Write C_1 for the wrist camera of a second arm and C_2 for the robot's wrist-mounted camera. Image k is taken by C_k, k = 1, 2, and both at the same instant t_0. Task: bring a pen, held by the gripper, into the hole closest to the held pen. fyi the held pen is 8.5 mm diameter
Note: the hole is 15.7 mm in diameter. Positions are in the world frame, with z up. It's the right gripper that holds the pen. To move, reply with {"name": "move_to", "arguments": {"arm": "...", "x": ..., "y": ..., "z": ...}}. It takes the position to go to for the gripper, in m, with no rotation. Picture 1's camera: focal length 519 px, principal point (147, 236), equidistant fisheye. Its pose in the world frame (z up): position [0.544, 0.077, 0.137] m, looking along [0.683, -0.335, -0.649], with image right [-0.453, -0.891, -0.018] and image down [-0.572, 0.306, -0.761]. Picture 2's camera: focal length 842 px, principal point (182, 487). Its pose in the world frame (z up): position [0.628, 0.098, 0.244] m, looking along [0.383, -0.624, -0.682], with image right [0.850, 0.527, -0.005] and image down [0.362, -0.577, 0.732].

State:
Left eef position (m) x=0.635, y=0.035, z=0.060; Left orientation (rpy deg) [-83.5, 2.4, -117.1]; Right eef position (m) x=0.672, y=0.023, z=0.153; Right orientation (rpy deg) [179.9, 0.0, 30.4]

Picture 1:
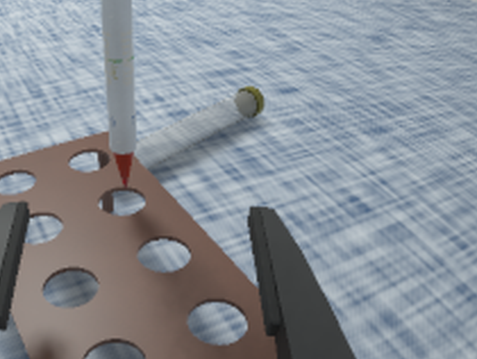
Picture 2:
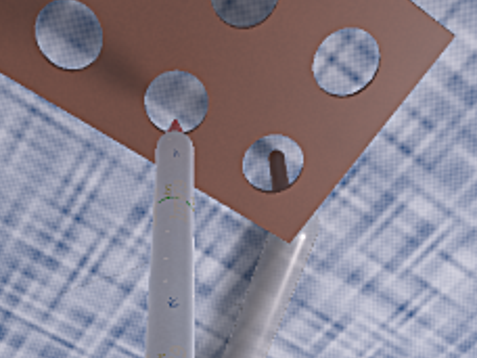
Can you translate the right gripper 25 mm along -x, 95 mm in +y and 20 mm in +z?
{"name": "move_to", "arguments": {"arm": "right", "x": 0.647, "y": 0.118, "z": 0.173}}
